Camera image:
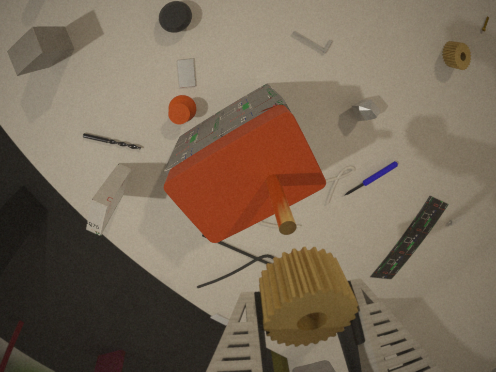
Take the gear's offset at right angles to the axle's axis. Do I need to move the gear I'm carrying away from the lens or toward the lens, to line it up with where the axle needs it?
I need to move it away from the lens.

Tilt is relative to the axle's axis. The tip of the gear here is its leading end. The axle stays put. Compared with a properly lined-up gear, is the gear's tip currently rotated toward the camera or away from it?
The tip is rotated 6° away from the camera.

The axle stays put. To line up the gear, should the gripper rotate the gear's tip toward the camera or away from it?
Rotate the tip 6° toward the camera.

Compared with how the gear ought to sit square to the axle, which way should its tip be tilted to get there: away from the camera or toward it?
Toward it

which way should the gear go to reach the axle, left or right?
right

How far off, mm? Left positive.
1.4 mm

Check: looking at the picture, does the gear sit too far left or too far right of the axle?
Too far left
